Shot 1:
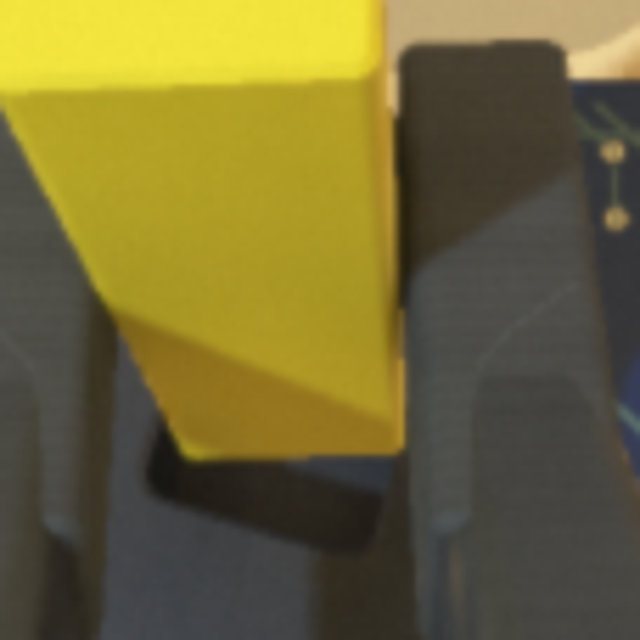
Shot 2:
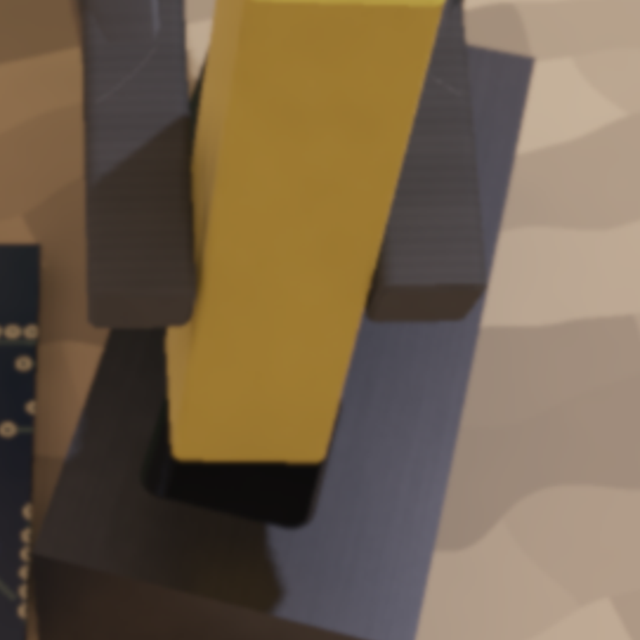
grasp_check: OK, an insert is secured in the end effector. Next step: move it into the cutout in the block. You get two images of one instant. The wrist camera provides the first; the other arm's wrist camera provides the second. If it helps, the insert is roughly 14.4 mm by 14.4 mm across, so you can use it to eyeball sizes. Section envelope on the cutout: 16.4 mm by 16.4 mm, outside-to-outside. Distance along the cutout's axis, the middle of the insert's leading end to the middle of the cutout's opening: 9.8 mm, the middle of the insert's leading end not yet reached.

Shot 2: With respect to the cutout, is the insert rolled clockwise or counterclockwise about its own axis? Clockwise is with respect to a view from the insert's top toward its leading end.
counterclockwise
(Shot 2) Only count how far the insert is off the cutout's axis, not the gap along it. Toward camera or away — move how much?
1.6 mm away from the camera.
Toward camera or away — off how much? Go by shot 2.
1.6 mm toward the camera.
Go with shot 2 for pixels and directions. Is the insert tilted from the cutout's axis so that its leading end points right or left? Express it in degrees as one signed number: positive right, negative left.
-4
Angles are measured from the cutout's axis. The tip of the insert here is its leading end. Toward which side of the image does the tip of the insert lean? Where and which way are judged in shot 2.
Left
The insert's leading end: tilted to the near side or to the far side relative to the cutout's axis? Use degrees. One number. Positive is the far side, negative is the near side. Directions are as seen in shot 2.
-1
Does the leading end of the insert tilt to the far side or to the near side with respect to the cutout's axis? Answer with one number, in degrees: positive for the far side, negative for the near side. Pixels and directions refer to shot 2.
-1
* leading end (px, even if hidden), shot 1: (292, 349)
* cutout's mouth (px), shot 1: (286, 411)
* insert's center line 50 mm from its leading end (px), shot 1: (212, 30)
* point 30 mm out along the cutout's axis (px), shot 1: (284, 275)
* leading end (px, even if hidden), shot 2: (243, 398)
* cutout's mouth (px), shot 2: (242, 439)
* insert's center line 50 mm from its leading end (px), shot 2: (315, 37)
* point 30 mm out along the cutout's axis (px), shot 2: (258, 258)
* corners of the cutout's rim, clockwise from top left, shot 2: (183, 354), (340, 391), (305, 529), (141, 488)
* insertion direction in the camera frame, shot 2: [0.01, 0.65, 0.76]
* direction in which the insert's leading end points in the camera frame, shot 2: [-0.06, 0.65, 0.75]
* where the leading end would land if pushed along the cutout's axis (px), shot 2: (239, 452)
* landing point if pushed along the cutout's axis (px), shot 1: (292, 389)
